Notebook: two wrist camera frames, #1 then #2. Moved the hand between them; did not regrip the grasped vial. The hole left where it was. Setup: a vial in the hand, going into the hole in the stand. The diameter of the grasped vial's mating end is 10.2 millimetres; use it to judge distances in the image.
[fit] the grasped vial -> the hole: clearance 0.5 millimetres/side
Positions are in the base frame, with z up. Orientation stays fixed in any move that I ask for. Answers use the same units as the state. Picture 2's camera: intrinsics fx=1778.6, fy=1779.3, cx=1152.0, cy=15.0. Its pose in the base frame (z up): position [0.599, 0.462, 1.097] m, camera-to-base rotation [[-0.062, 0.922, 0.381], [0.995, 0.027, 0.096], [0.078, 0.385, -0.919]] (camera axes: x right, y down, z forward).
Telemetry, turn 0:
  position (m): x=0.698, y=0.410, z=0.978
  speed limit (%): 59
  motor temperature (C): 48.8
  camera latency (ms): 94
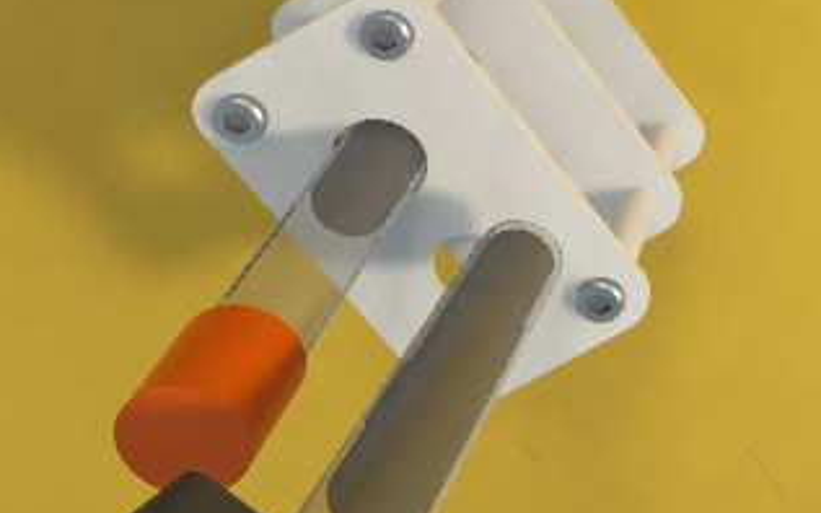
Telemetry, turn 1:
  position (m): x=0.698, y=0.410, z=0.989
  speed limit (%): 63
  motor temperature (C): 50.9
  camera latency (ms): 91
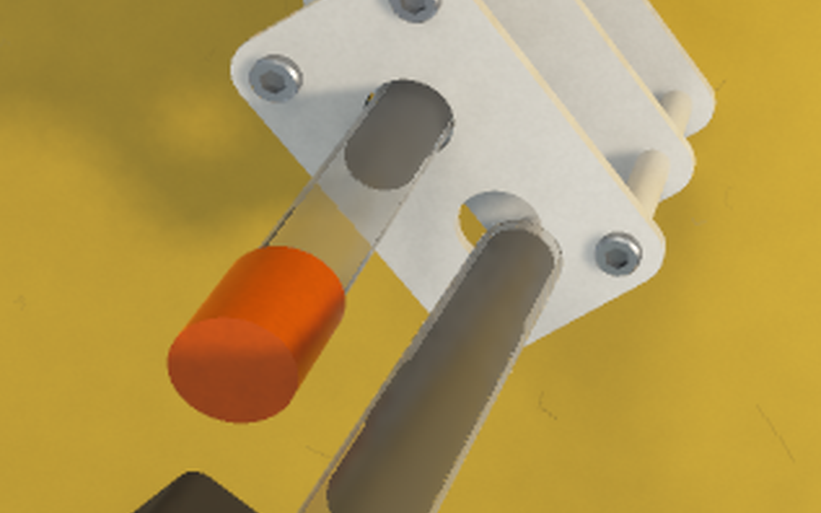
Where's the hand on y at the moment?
0.410 m
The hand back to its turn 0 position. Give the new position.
x=0.698, y=0.410, z=0.978
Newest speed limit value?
63%
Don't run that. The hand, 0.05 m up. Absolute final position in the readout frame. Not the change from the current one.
x=0.698, y=0.410, z=1.039
